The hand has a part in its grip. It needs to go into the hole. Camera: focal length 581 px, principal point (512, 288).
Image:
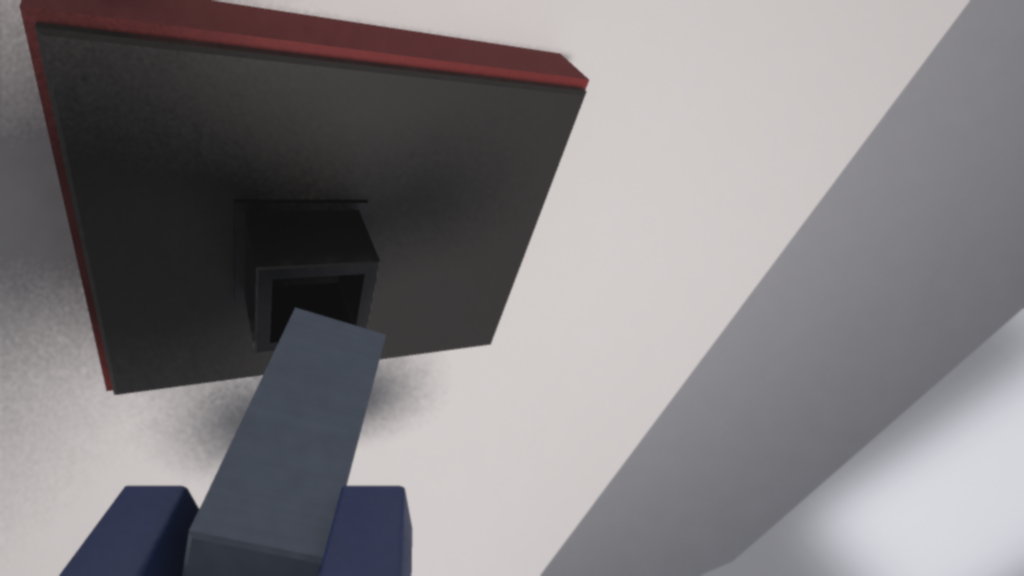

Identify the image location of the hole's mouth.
(317, 308)

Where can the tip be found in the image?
(332, 350)

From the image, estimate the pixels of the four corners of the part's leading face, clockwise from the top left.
(298, 308), (382, 333), (362, 387), (284, 366)

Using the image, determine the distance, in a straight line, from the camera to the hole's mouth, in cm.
13.1 cm

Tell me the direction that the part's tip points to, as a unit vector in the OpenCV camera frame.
[0.00, -0.60, 0.80]

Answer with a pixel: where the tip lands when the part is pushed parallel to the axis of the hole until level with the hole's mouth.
(317, 300)

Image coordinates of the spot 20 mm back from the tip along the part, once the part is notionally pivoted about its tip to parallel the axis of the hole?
(356, 434)

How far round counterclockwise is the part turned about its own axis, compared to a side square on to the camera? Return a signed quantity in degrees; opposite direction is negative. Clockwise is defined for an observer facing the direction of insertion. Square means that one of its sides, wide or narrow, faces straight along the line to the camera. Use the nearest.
2

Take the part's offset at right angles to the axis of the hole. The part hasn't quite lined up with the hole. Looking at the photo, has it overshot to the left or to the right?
It has overshot to the right.

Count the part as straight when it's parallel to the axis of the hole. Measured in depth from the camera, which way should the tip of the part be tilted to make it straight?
Toward the camera

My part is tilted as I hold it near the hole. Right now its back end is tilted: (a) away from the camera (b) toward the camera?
b

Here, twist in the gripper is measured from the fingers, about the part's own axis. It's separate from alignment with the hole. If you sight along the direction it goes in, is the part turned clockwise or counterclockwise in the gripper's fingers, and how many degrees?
Clockwise, 23 degrees

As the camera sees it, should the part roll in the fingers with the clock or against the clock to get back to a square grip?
against the clock

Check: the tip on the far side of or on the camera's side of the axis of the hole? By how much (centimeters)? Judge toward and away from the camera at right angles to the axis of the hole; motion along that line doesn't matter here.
0.25 cm to the camera's side

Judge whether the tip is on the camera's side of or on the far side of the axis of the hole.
camera's side

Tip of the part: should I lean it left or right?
Left.

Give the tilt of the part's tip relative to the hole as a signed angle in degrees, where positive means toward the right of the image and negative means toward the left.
+24°

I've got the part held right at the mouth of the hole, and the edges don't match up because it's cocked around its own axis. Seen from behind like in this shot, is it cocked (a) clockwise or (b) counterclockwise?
a

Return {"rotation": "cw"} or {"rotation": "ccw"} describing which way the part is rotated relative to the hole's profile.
{"rotation": "cw"}

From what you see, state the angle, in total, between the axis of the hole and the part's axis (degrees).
26
